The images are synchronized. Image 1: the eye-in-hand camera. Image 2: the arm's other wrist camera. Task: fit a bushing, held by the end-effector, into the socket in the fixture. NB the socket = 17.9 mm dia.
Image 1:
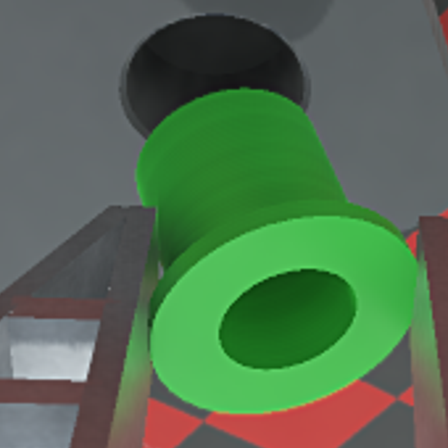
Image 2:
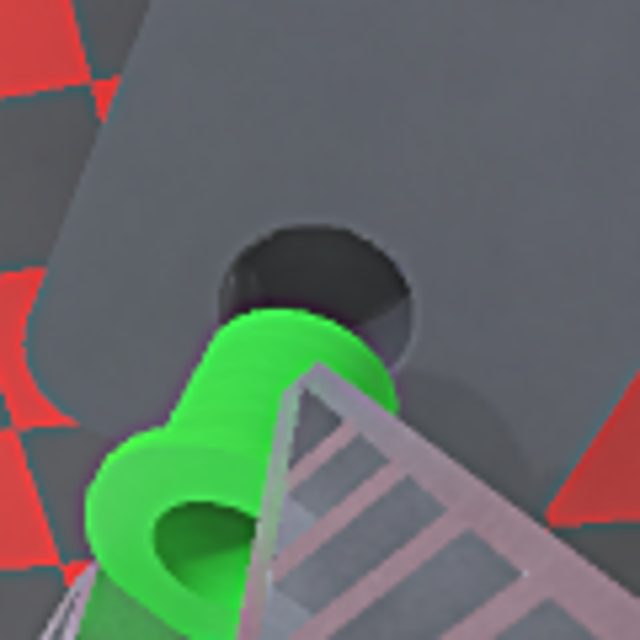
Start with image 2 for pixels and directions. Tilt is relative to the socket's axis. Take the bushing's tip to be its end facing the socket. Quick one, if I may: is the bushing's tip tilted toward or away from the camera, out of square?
Toward

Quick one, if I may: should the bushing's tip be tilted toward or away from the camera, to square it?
Away

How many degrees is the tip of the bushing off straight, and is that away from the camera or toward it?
12°, toward the camera

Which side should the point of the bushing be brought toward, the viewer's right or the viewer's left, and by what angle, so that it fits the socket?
The viewer's left, 8°

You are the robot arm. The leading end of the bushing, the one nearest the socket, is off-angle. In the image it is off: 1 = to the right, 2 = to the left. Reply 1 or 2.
1

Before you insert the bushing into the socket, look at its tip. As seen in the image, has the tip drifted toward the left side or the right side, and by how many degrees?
The right side, 8 degrees

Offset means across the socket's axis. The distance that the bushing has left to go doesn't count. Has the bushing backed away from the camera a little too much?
Yes
